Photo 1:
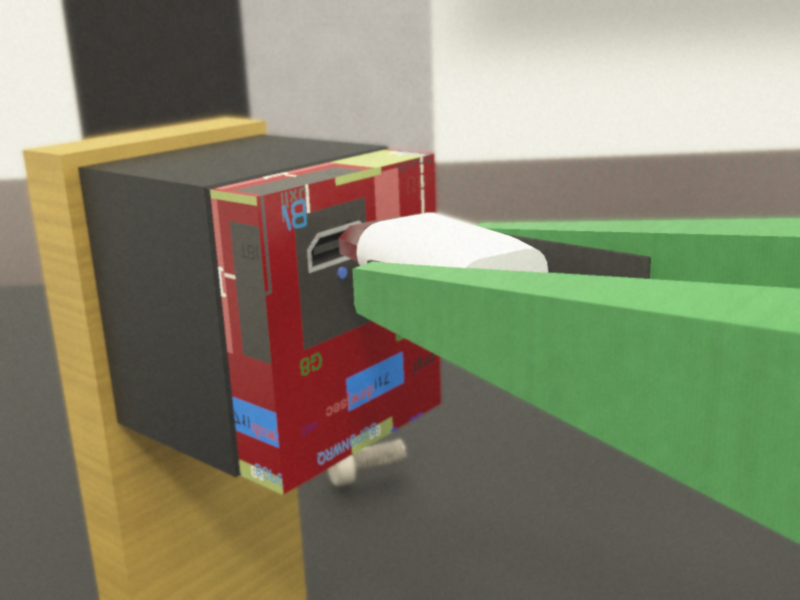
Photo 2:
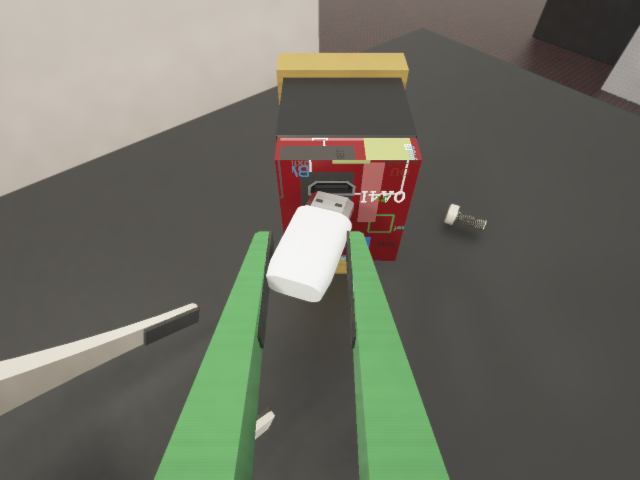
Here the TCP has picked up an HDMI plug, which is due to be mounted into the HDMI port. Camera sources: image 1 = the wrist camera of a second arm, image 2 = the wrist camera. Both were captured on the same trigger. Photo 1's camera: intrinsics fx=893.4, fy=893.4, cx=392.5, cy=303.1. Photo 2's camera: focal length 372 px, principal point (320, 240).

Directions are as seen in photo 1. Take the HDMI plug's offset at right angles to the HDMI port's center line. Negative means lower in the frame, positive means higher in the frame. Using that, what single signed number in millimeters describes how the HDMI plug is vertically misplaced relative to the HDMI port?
+3.0 mm

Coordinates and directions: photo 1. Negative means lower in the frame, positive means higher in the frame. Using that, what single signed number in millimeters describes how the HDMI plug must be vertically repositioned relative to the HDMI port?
-3.0 mm

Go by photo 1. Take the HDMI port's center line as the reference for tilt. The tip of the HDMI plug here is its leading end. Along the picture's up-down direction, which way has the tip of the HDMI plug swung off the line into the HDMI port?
Upward

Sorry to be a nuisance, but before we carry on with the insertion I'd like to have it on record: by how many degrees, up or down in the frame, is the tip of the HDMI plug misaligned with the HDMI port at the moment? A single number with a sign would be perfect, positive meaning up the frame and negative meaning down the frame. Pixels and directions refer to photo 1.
+6°

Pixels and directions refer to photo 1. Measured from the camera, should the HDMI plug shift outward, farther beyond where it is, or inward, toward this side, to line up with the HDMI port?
Outward

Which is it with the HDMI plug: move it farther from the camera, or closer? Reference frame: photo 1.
Move it farther from the camera, 0.9 mm.

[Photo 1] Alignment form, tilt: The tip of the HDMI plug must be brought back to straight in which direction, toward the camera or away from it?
The tip must be brought back 18° toward the camera.

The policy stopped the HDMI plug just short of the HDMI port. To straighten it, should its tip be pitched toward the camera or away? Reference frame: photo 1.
Its tip should be pitched toward the camera.

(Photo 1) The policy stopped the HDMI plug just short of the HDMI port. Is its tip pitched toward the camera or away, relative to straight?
Its tip is pitched away from the camera.
